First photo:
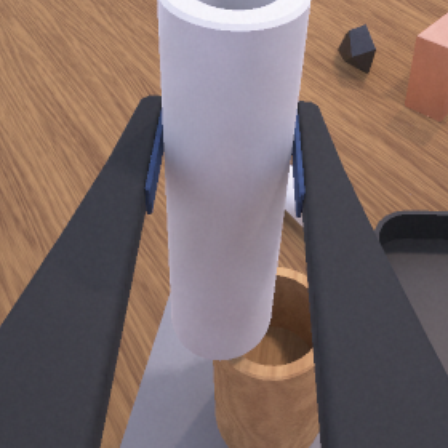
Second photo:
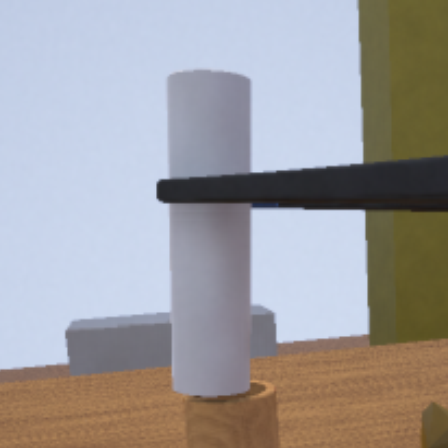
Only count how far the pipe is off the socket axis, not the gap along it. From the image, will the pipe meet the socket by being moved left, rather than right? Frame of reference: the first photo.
No
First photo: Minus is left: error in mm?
-10.3 mm
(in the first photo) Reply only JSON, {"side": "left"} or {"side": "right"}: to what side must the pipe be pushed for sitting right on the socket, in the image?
{"side": "right"}
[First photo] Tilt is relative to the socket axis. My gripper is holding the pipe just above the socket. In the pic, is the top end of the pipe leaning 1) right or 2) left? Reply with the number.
1
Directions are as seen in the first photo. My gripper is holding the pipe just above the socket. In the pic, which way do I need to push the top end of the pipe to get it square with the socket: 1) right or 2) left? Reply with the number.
2
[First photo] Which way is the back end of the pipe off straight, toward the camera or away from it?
Toward the camera, by 3°.
